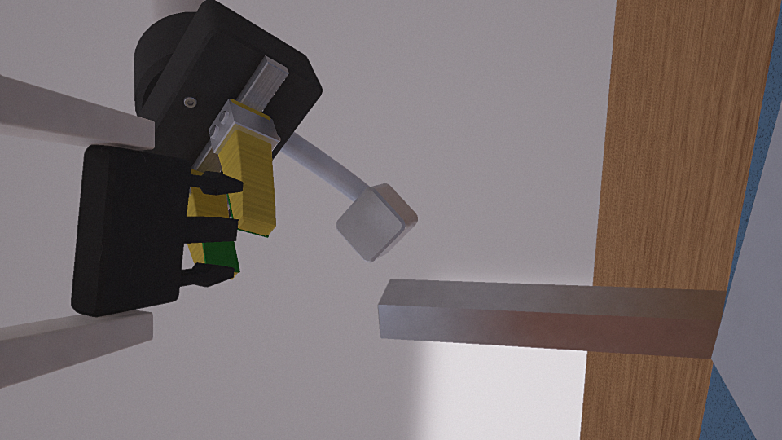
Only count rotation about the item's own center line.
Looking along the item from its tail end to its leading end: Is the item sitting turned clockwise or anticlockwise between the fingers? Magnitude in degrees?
Clockwise, 6°

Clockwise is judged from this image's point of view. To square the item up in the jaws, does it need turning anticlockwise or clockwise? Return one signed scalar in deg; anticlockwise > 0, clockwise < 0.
6
